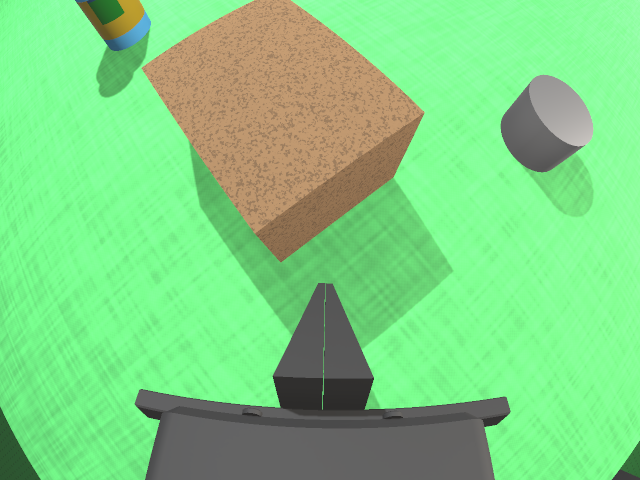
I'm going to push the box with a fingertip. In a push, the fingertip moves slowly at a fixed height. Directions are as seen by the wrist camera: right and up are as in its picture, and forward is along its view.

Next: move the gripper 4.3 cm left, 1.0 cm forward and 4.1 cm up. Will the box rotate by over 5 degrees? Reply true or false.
true
